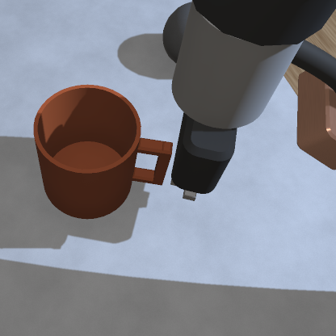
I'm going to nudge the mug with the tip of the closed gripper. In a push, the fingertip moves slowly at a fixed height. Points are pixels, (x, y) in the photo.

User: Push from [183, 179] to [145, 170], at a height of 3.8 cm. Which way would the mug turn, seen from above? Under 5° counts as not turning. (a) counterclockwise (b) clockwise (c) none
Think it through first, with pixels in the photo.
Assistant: In the photo, it goes mostly left.
The center of mass is at [93, 159].
The push's line passes through the center of mass.
Pushing left, through the center of mass, slides it with almost no turn.
Answer: c
